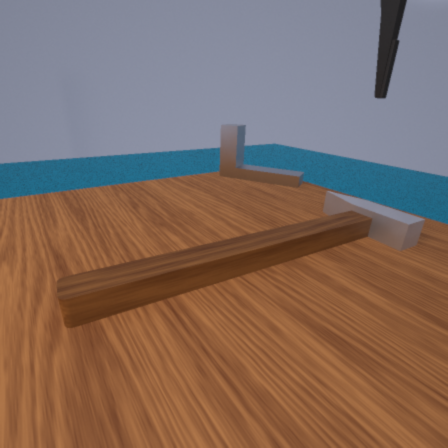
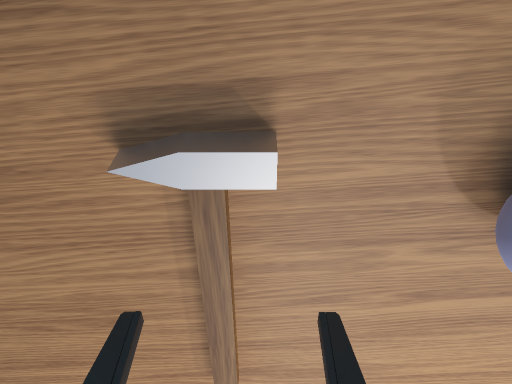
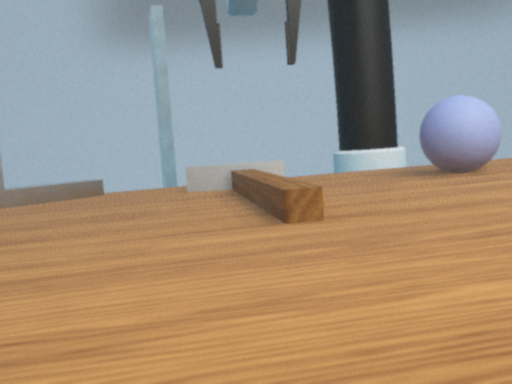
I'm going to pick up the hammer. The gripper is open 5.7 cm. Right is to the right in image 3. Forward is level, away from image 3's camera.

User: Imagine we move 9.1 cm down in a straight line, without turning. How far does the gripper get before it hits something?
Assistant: About 8.4 cm
